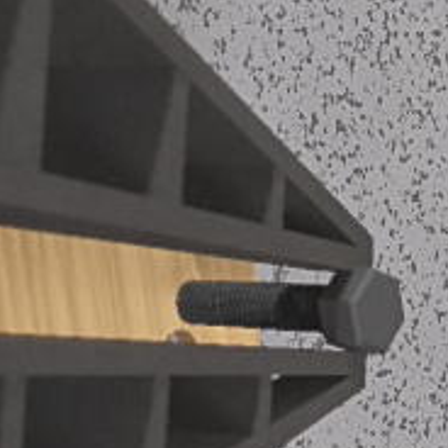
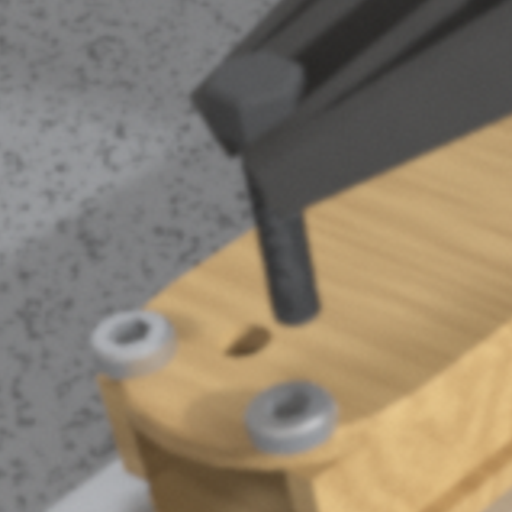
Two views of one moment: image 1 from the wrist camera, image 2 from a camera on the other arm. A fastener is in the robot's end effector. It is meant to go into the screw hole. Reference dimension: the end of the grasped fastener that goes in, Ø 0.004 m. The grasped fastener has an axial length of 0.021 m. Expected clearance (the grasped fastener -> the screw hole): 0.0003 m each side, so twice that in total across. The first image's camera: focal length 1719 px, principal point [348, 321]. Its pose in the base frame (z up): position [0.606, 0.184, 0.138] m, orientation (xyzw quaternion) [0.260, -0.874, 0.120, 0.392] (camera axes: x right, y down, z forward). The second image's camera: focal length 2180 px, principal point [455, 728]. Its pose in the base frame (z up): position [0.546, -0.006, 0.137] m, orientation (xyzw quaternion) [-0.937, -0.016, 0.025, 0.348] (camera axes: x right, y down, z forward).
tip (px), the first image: [190, 301]
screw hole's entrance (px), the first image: [178, 354]
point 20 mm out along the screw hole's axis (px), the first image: [353, 387]
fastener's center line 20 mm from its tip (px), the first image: [375, 311]
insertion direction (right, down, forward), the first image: [-0.77, -0.12, 0.63]
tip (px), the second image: [296, 312]
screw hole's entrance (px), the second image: [243, 340]
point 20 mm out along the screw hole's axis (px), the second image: [189, 112]
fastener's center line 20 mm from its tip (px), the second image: [253, 82]
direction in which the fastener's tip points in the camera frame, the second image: [0.10, 0.66, 0.74]
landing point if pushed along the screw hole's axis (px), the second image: [305, 354]
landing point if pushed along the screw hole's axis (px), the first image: [159, 296]
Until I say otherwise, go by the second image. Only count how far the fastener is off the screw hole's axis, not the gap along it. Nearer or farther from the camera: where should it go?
farther
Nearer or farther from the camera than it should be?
nearer
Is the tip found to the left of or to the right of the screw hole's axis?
right
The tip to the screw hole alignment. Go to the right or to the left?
left
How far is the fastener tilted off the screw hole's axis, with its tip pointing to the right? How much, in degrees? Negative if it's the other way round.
-1
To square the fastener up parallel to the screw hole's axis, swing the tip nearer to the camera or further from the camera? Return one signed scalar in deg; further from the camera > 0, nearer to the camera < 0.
-4
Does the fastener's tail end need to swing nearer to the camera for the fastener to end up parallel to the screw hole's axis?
no
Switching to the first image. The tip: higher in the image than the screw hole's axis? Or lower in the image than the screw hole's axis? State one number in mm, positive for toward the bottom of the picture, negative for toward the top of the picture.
-4.7
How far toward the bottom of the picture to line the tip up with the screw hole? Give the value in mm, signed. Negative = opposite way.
+4.7
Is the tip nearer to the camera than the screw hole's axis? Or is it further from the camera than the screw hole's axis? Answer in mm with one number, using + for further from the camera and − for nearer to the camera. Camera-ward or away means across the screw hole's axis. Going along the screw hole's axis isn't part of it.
-3.6
